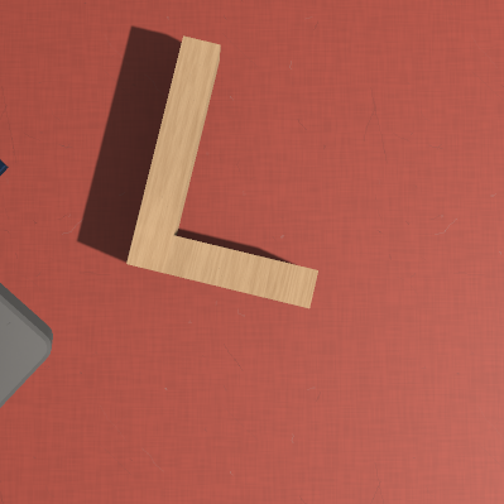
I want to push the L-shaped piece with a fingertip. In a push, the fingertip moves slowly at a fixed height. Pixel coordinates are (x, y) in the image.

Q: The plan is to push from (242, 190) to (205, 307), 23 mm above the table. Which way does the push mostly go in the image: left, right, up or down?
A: down

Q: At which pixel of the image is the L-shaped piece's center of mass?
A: (199, 201)

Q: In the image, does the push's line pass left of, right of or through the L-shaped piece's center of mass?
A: Right of it

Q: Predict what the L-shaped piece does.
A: It slides, and turns clockwise by about 15° (seen from above).
